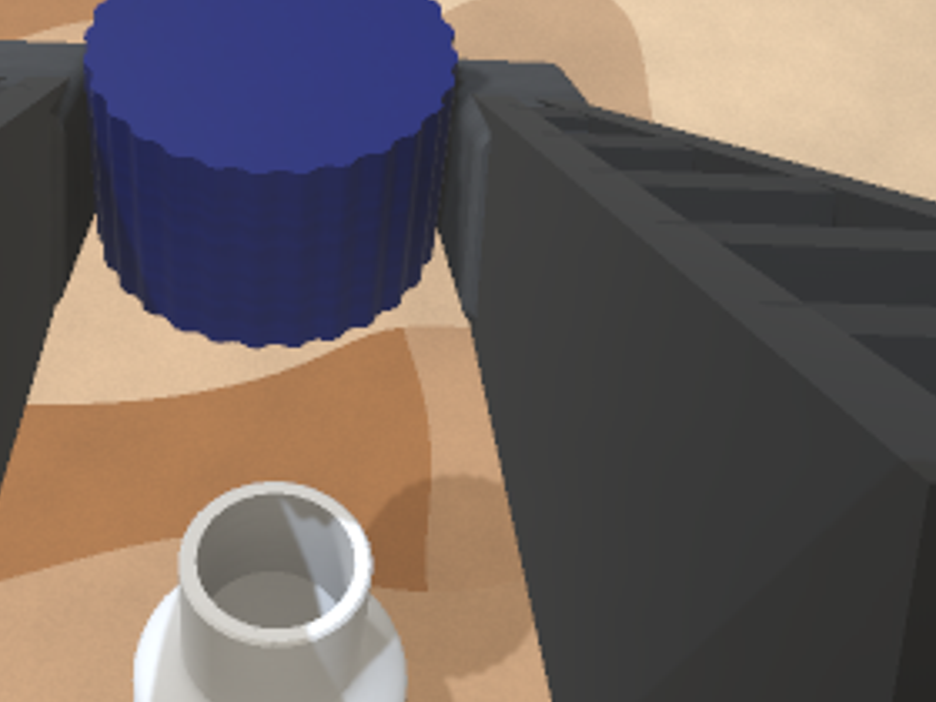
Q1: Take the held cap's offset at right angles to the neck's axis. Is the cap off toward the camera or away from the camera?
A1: away from the camera
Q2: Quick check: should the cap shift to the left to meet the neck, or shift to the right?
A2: It should shift to the right.
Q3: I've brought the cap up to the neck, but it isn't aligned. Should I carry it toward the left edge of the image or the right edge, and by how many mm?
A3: The right edge, 1.8 mm
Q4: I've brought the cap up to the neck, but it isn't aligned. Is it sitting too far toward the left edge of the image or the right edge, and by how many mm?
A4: The left edge, 1.8 mm
